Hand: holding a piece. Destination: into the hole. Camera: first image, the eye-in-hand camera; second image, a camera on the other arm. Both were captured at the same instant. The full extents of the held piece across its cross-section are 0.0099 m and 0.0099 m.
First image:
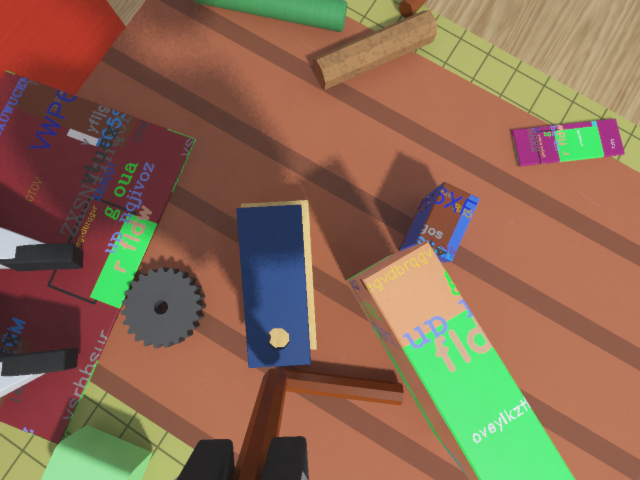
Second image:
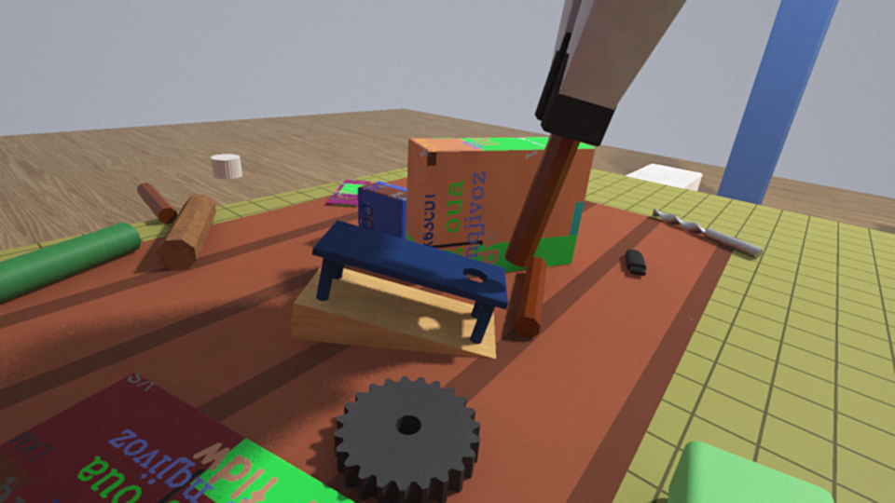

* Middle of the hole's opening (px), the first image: [278, 339]
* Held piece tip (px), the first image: [275, 379]
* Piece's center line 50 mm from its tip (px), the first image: [254, 470]
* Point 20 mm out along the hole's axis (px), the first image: [272, 358]
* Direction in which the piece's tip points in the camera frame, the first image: [-0.02, -0.08, 1.00]
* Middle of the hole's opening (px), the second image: [475, 274]
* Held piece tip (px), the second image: [517, 260]
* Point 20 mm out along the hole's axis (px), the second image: [491, 230]
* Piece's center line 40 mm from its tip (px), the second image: [555, 162]
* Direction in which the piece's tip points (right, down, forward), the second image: [-0.27, 0.87, 0.41]
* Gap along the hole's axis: 11.5 mm
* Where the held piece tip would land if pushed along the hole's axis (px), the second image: [507, 285]
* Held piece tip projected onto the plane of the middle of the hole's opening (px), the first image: [278, 367]
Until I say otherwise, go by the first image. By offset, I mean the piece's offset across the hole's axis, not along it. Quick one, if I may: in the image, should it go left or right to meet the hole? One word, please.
left
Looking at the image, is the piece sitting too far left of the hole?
No
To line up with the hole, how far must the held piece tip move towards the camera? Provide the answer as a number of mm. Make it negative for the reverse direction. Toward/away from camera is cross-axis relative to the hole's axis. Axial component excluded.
+13.0
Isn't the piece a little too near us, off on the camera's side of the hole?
No
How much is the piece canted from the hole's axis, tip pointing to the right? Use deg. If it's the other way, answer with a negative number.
0
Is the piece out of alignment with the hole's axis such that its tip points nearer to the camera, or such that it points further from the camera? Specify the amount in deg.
0 degrees
